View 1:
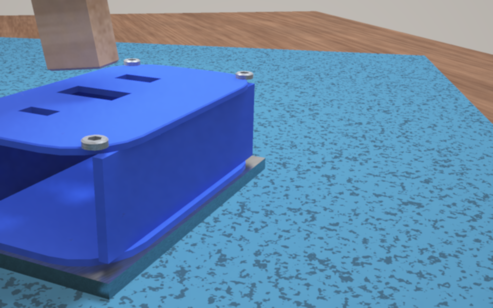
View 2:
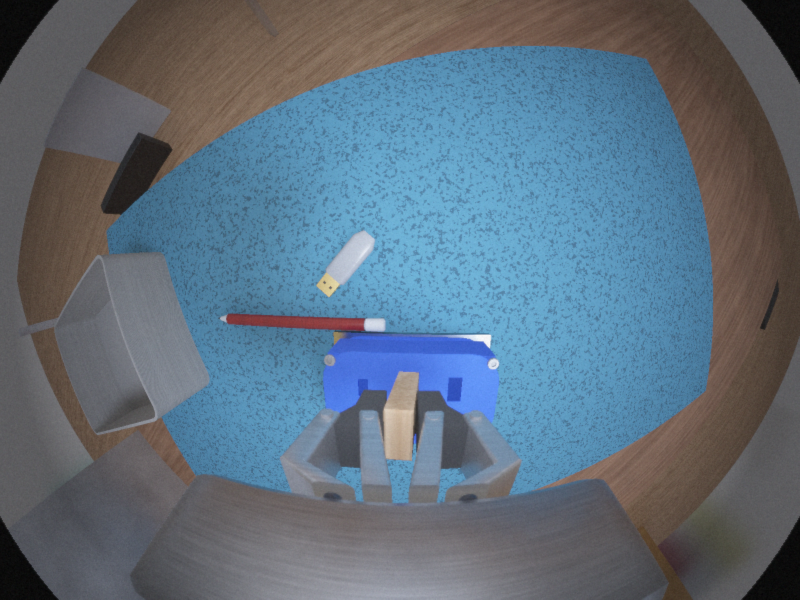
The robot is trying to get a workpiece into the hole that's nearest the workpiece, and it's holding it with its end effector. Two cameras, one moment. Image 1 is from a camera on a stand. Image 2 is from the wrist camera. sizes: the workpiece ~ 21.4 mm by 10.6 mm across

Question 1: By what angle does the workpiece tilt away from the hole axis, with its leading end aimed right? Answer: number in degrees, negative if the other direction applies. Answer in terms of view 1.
8
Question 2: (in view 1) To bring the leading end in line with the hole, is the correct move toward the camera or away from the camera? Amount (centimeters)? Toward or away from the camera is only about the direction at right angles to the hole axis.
Toward, 0.2 cm
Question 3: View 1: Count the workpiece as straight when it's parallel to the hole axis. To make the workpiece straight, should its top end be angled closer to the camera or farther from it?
It should be angled closer to the camera.
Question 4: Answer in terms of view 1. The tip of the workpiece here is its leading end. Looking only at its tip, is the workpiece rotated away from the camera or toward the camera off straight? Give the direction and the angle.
Toward the camera, 3°
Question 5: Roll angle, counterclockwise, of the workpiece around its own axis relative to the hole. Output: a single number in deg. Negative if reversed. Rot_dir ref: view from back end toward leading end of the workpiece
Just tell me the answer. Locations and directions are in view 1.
0
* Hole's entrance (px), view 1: (94, 92)
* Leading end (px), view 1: (83, 66)
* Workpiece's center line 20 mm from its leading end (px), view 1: (70, 5)
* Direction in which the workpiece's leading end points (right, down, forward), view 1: [0.13, 0.94, 0.32]
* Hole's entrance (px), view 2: (408, 389)
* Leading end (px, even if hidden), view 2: (408, 390)
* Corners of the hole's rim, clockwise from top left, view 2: (398, 371), (419, 372), (418, 406), (398, 405)
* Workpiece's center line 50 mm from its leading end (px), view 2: (398, 432)
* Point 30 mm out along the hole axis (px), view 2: (407, 417)
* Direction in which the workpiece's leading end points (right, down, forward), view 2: [0.10, -0.01, 0.99]
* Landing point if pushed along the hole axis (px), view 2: (408, 383)
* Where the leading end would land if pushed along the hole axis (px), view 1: (85, 91)
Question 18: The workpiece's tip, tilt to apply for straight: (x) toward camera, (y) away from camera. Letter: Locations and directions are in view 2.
x
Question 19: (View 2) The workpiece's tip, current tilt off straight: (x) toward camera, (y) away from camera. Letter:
y
